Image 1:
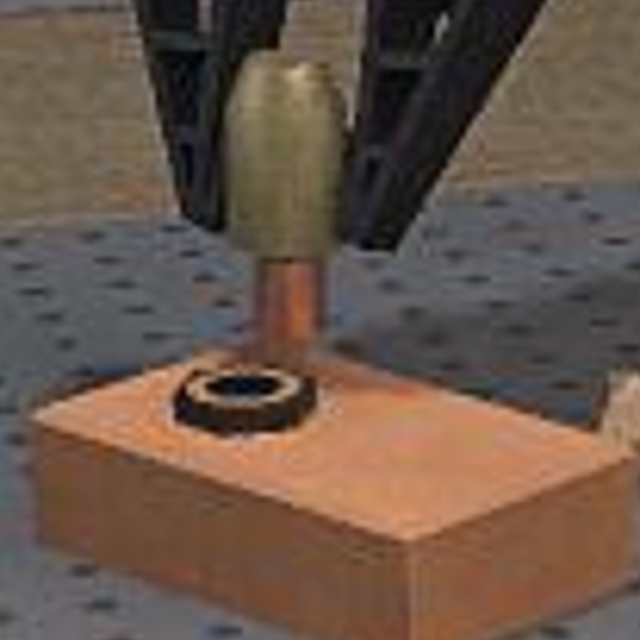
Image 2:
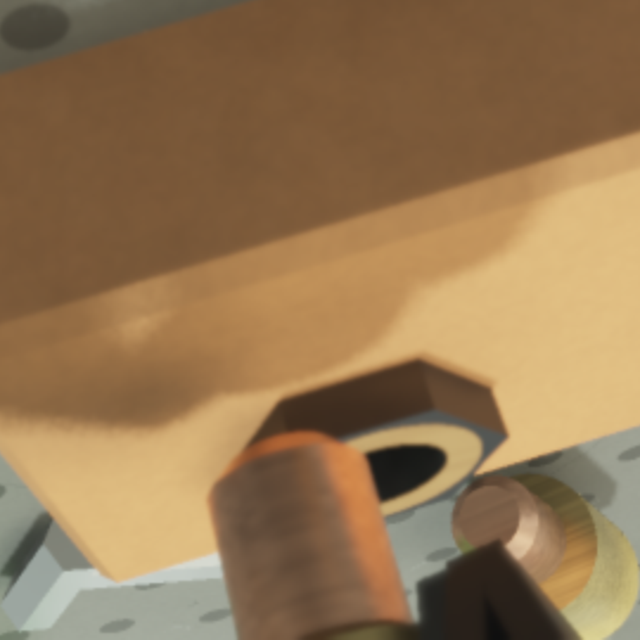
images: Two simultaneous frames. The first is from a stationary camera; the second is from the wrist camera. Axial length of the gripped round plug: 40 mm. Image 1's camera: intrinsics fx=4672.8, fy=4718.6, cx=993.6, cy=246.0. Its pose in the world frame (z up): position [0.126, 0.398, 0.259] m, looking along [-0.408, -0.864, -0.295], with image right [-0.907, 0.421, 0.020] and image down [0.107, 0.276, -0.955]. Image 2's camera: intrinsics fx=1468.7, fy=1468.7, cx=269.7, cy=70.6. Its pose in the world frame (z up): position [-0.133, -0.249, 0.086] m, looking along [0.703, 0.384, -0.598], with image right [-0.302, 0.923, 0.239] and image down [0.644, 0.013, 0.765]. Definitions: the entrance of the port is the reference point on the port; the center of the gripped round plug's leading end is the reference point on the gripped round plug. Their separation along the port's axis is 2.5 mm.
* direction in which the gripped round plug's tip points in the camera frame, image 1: [-0.03, 0.96, 0.28]
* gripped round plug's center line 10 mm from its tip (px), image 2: [321, 614]
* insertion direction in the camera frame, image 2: [-0.24, -0.77, 0.60]
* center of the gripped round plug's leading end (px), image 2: [281, 460]

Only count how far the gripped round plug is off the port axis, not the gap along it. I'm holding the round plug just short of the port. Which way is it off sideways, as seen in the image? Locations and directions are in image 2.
Left.
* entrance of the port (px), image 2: [376, 477]
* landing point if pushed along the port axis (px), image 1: [289, 353]
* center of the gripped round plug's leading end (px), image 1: [289, 336]
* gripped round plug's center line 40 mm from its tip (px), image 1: [285, 59]
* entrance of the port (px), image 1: [244, 386]
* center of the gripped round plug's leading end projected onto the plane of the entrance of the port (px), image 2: [271, 424]
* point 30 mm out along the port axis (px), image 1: [238, 177]

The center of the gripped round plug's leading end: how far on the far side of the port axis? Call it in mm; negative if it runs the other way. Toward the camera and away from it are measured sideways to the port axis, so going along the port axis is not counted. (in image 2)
-14.1

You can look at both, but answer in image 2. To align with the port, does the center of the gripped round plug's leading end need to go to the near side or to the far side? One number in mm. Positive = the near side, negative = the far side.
-14.1
